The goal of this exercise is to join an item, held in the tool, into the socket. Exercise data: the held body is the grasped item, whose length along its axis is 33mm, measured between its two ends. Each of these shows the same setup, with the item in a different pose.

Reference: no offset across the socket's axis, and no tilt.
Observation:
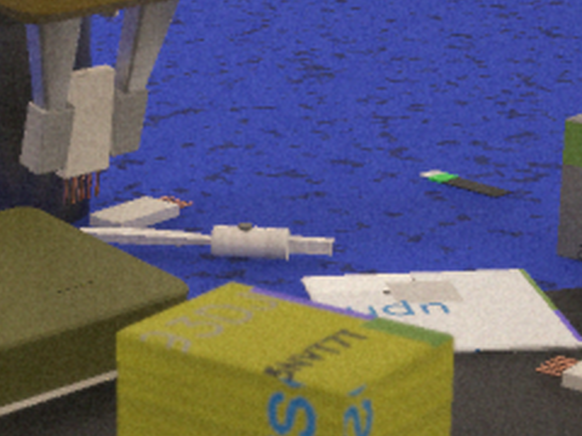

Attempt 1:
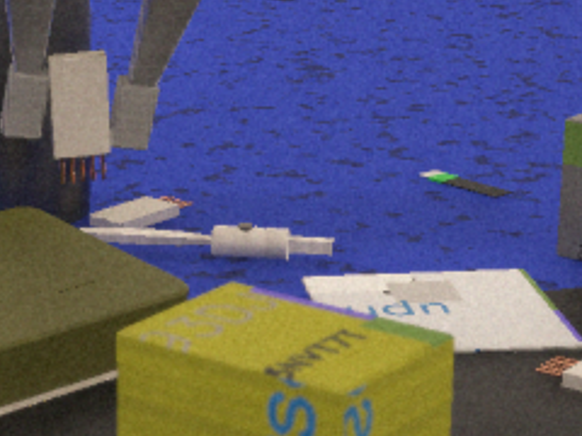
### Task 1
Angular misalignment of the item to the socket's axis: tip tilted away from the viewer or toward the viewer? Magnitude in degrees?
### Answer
4.2° away
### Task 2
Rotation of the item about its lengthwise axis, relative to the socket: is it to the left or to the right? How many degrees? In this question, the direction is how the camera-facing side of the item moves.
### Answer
31.9° left
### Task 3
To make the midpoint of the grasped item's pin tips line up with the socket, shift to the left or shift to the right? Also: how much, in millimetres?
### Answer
0.3 mm left
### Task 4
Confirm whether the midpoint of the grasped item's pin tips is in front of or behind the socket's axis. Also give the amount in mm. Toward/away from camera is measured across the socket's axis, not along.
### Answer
3.9 mm behind
